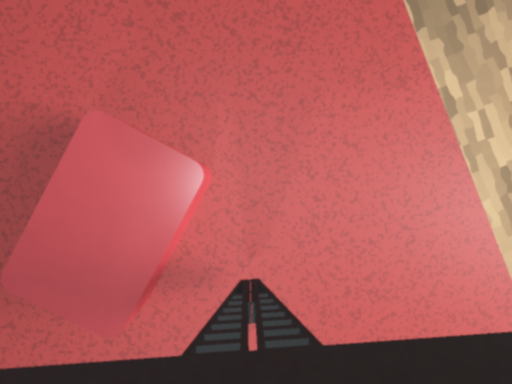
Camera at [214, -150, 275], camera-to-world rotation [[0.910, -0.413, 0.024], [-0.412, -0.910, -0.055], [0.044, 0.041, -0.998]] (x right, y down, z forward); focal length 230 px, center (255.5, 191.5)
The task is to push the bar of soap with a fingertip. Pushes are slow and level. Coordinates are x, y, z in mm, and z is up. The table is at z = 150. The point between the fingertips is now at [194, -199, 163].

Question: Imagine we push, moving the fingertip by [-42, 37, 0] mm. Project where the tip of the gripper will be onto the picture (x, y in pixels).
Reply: [138, 257]

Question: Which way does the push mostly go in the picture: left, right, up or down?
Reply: left

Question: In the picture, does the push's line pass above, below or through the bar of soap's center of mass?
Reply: Below it

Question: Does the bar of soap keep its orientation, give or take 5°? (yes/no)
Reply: no

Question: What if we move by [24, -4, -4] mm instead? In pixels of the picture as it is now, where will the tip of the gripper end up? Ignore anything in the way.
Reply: [295, 272]
